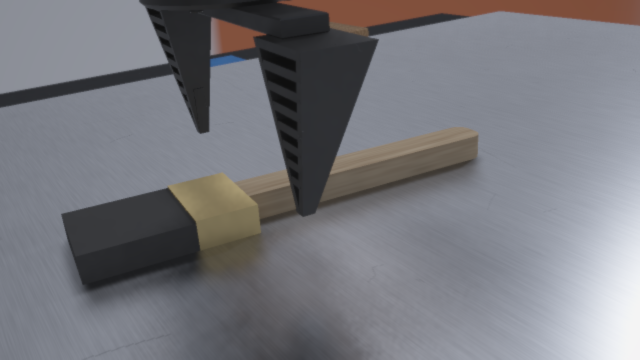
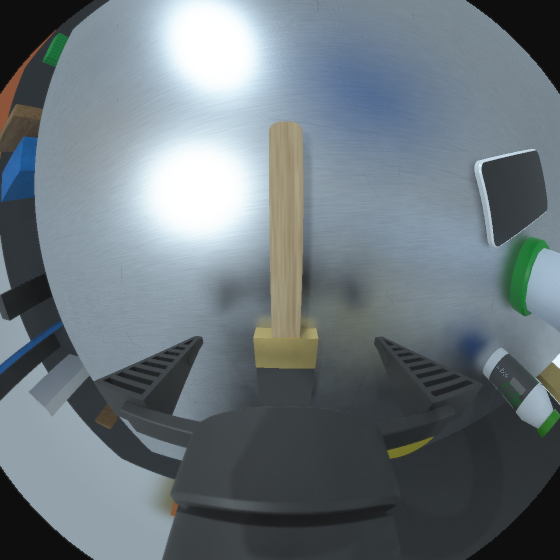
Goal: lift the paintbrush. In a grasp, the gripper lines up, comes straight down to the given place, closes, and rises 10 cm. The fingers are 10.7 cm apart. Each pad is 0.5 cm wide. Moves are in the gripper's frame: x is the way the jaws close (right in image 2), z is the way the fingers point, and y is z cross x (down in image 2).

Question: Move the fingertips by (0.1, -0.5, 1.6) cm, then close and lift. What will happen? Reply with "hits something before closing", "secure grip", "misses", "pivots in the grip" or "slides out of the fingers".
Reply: secure grip
